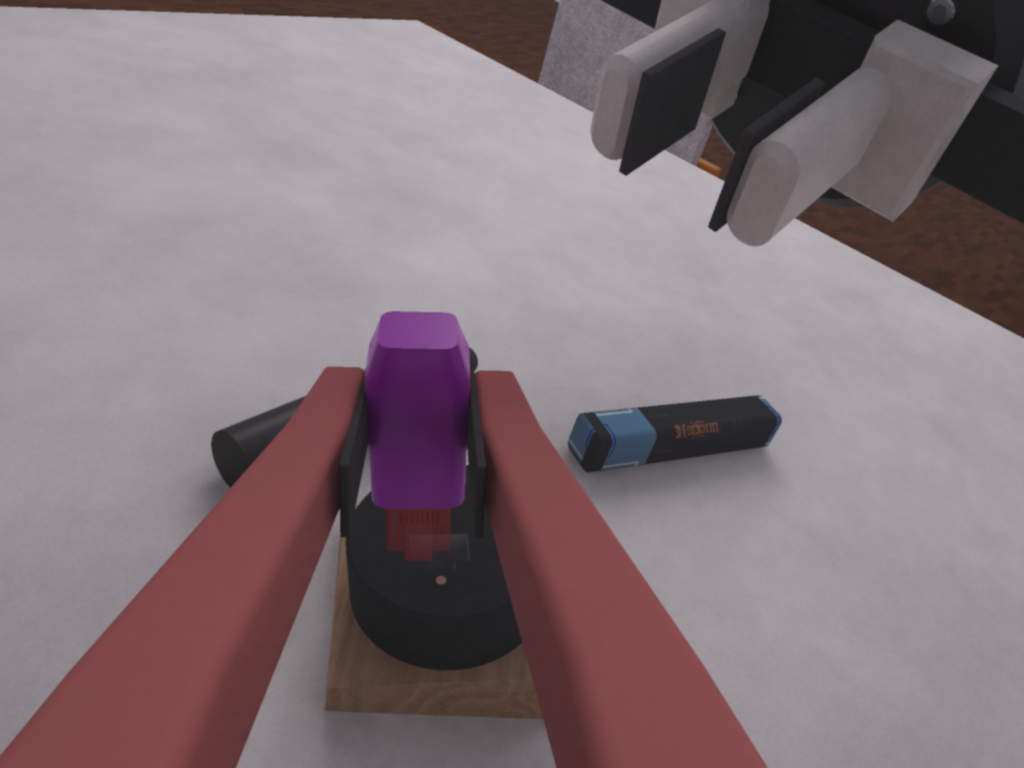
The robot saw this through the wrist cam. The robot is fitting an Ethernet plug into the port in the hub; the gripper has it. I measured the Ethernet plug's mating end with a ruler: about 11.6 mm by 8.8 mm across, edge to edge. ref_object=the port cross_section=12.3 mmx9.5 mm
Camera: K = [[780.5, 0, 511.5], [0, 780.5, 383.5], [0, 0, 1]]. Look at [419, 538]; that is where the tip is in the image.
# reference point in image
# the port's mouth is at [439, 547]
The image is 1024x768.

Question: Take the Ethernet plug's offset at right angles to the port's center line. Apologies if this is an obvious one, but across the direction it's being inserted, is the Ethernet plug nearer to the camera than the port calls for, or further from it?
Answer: nearer

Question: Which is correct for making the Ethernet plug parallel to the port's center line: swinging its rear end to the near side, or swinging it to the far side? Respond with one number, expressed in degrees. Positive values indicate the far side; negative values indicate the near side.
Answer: 1

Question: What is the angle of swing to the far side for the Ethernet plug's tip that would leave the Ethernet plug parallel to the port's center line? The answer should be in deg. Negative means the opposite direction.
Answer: -1

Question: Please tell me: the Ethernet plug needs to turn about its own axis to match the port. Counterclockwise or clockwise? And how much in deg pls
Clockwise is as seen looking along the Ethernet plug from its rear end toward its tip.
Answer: counterclockwise, 2°
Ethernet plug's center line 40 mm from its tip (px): [418, 371]
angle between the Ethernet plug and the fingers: 72°
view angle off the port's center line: 41°
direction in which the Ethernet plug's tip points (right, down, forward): [-0.07, 0.79, 0.62]
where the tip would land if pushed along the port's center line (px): [419, 575]
